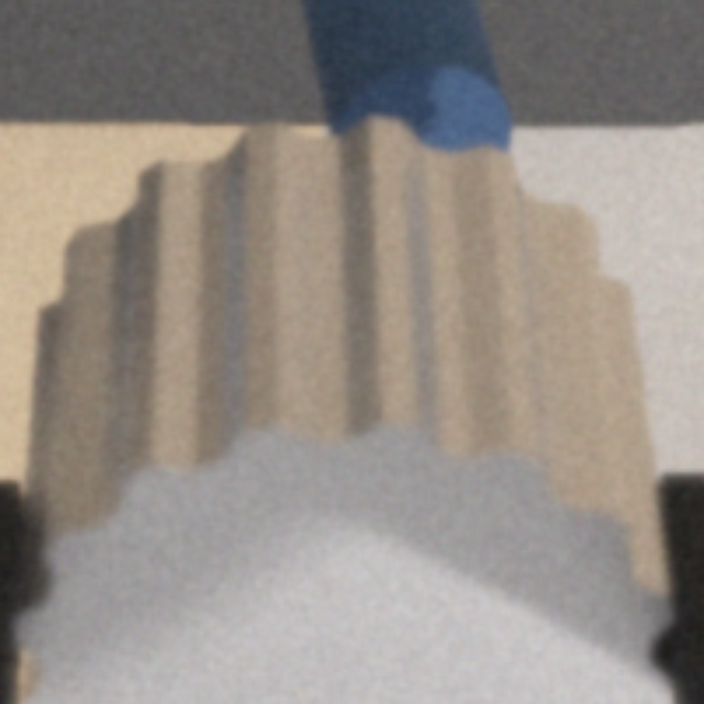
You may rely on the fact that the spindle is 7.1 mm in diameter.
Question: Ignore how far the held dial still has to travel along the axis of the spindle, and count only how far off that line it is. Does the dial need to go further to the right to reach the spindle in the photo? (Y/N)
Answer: Y
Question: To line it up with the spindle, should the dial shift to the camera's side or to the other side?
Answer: the other side
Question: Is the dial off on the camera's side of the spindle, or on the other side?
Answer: the camera's side
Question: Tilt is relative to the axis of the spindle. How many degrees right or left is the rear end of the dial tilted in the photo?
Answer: 7° left.
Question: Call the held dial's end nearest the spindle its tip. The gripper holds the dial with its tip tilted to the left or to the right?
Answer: The tip is tilted to the right.
